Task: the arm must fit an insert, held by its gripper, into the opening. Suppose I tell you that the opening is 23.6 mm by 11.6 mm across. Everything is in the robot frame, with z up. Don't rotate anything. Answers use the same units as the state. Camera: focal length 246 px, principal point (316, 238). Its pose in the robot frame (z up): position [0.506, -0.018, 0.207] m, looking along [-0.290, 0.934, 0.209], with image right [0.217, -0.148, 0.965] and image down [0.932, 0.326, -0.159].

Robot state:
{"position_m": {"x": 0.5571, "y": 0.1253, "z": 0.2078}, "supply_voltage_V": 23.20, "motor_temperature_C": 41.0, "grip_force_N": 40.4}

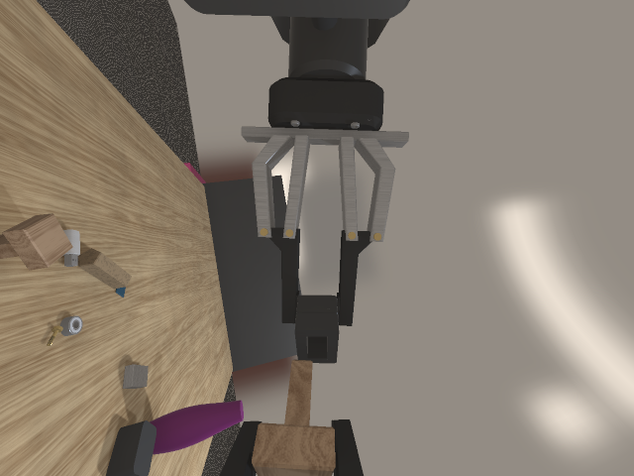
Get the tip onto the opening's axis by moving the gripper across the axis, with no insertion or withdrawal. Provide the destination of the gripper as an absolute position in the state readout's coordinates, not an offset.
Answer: {"x": 0.5542, "y": 0.1170, "z": 0.2158}
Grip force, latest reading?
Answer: 40.4 N
